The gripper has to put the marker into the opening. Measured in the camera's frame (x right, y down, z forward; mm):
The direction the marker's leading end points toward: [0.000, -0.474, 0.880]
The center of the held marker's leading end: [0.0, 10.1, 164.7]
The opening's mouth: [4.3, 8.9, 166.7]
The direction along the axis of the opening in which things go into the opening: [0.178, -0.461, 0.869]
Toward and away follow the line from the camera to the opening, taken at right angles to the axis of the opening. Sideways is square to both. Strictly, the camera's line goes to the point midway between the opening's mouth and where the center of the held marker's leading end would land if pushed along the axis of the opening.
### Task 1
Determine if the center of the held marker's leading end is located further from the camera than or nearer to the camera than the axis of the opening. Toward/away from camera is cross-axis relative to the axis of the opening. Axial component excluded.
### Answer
further

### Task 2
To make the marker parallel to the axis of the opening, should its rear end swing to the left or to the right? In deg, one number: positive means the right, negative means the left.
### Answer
-10

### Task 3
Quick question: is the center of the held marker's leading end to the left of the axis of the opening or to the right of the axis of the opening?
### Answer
left
